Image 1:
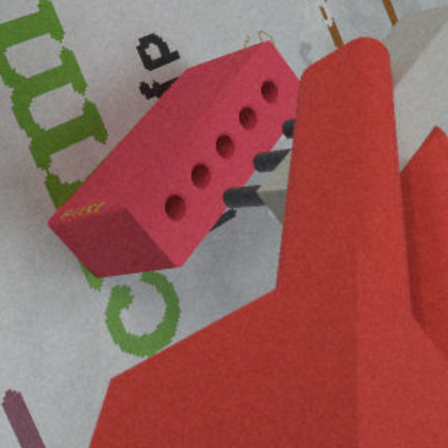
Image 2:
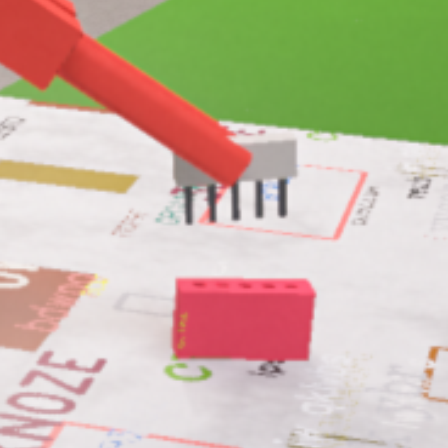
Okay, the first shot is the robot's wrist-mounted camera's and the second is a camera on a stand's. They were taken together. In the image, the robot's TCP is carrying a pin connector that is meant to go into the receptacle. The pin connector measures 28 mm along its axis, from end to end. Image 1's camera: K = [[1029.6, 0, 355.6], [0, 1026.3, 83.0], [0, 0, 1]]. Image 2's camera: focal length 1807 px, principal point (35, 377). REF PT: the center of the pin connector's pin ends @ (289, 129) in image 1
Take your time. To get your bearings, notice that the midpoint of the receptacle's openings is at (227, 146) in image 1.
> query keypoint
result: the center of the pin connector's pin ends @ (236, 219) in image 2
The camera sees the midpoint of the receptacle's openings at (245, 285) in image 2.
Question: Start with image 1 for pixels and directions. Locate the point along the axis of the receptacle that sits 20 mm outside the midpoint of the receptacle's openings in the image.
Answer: (302, 126)

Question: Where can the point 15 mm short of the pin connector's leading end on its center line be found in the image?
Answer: (351, 119)

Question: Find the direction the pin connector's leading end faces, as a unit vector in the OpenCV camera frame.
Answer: [-0.67, 0.13, 0.73]

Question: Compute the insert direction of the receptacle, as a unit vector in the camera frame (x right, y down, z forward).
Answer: [-0.71, 0.20, 0.67]

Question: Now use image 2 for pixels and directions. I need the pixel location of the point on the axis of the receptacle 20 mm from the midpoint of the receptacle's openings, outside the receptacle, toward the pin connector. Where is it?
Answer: (250, 230)

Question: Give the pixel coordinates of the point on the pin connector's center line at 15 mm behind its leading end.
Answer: (235, 177)

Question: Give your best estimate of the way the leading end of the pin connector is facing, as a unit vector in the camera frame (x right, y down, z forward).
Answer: [0.07, 0.91, 0.41]

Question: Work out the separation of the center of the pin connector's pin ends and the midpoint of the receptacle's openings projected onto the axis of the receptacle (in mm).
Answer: 22.8

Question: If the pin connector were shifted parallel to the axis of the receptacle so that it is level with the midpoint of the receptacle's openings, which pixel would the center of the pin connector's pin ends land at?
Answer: (230, 282)

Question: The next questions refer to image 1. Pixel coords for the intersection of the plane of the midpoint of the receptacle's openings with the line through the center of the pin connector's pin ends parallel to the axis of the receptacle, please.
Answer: (202, 151)

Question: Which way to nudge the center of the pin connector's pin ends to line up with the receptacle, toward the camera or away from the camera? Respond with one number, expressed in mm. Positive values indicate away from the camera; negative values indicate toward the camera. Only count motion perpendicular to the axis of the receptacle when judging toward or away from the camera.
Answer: 5.6

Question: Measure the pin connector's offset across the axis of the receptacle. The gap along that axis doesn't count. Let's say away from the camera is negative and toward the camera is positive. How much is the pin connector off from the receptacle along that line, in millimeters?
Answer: +5.6 mm

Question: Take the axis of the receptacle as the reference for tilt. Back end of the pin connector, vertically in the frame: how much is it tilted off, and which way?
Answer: 4°, down

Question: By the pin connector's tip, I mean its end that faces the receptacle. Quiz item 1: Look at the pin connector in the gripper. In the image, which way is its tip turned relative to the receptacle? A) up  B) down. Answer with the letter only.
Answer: A

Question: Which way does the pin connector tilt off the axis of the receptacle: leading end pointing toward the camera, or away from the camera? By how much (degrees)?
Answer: 5 degrees away

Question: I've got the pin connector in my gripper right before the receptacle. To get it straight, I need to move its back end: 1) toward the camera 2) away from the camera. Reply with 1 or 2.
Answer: 2

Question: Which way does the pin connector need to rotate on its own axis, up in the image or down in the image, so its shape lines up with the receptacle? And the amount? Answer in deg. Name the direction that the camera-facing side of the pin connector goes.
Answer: 0 degrees
